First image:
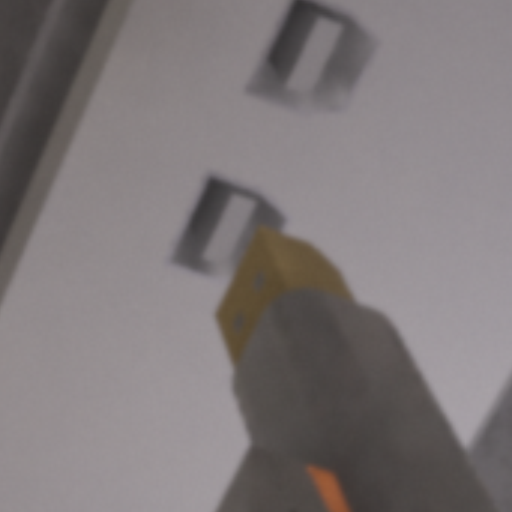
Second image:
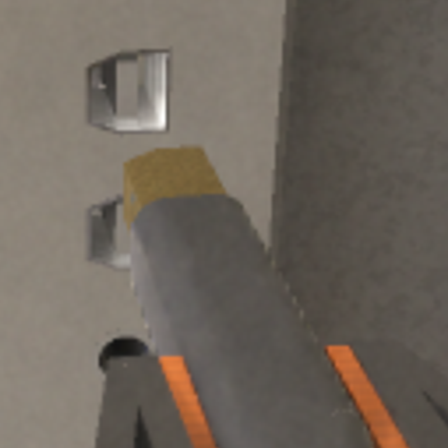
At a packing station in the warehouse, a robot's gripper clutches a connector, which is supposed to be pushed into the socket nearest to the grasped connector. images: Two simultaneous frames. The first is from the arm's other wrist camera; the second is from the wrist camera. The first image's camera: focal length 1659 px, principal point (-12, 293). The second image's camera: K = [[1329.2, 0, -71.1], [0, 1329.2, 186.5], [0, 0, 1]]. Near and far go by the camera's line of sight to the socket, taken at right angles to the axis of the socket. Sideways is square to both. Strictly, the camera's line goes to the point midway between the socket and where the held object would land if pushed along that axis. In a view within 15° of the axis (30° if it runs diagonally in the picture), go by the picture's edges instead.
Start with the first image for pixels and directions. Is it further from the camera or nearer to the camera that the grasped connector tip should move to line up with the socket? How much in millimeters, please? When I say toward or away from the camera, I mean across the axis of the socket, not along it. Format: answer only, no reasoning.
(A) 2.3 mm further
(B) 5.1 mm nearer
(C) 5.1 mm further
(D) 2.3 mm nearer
A

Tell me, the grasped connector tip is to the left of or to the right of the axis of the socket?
right

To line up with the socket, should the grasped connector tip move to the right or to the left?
left
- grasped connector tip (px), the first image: (279, 283)
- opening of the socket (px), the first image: (230, 233)
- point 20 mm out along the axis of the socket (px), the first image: (276, 342)
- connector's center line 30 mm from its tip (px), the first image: (377, 501)
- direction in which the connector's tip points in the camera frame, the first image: [-0.04, -0.44, 0.90]
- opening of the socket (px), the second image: (128, 93)
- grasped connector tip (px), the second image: (160, 185)
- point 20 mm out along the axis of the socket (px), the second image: (166, 175)
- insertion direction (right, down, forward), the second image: [-0.04, -0.44, 0.90]
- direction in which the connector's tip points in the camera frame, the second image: [-0.04, -0.44, 0.90]
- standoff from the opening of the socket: 16.0 mm
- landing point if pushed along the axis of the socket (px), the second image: (131, 119)
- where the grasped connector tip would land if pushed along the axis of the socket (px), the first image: (242, 201)

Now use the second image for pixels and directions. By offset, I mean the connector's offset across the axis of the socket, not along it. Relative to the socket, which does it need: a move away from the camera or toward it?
toward

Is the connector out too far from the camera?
Yes
